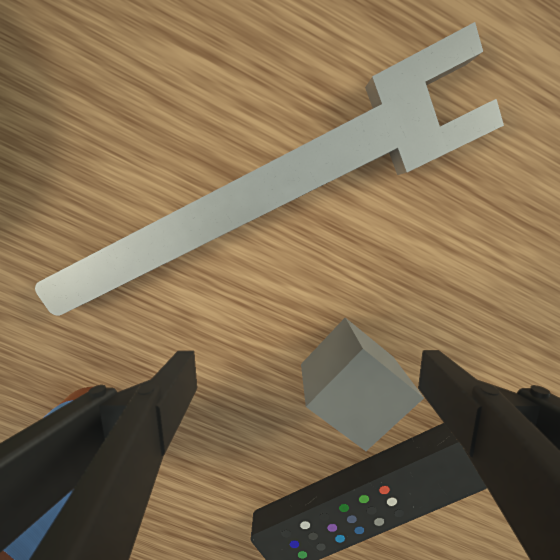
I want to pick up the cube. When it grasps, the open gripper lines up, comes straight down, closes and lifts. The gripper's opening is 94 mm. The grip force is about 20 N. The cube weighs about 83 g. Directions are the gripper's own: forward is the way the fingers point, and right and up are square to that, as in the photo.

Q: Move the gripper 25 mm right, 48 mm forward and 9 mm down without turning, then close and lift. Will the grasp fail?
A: Yes.
